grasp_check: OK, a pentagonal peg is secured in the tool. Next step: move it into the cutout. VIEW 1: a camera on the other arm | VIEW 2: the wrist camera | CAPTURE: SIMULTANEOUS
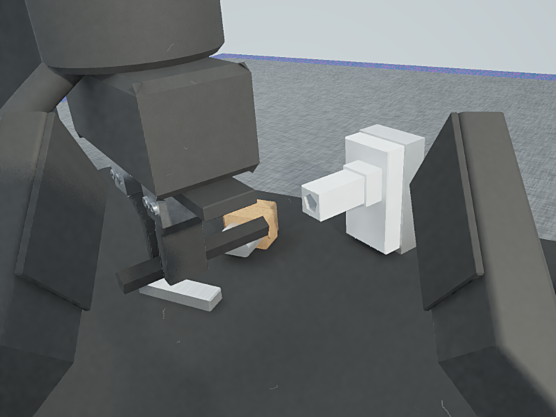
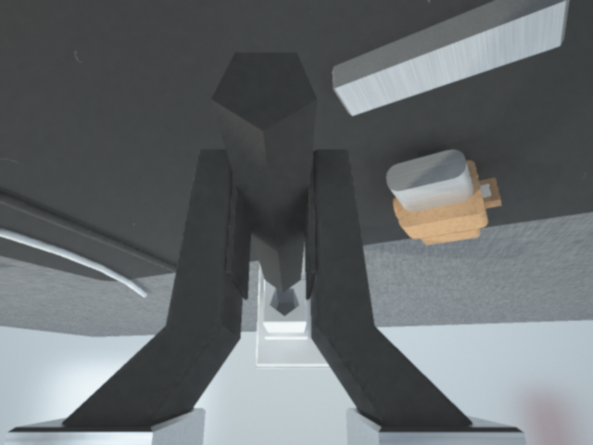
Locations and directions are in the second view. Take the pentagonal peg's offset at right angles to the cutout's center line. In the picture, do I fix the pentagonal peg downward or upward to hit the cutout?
Fix it downward in the picture.
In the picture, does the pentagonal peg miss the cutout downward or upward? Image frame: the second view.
It misses upward in the picture.
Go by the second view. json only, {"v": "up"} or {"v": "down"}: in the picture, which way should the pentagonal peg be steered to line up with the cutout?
{"v": "down"}
